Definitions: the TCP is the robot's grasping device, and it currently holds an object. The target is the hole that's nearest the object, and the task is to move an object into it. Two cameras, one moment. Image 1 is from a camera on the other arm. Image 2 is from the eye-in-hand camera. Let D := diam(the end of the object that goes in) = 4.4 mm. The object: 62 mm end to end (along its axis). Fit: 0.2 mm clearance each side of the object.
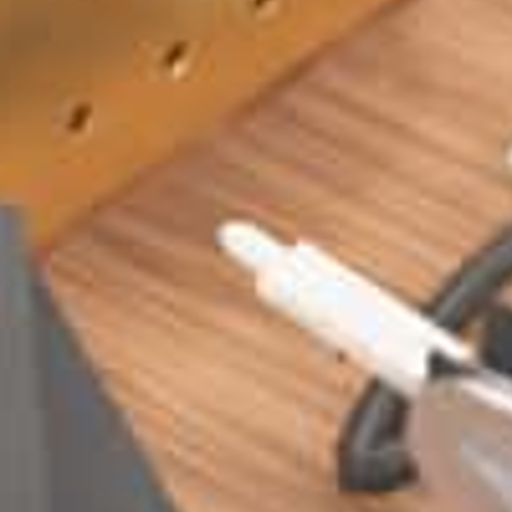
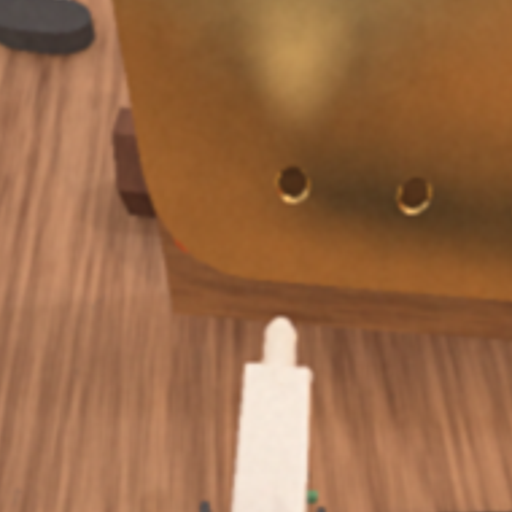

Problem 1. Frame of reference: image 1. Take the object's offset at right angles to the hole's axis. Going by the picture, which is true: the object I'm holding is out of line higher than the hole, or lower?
lower

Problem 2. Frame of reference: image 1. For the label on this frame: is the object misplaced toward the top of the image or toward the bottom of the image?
Bottom

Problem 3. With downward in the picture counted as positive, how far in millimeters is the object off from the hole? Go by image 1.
+2 mm

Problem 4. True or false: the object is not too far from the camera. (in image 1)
False

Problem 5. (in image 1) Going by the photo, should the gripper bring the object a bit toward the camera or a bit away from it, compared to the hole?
A bit toward the camera, 2 mm.

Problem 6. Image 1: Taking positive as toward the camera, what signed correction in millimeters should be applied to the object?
+2 mm

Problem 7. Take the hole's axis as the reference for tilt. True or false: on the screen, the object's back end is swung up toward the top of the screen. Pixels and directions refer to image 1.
False
